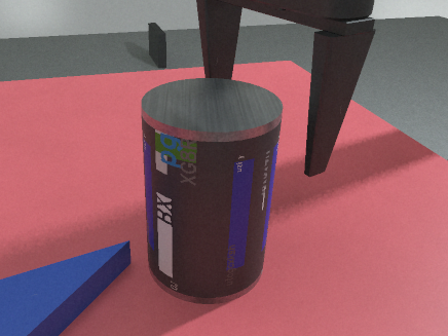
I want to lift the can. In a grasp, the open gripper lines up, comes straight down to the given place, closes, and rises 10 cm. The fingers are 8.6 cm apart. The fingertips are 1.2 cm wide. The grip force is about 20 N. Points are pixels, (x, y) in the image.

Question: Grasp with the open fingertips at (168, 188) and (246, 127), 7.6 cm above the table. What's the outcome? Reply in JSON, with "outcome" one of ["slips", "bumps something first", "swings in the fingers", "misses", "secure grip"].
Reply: {"outcome": "secure grip"}
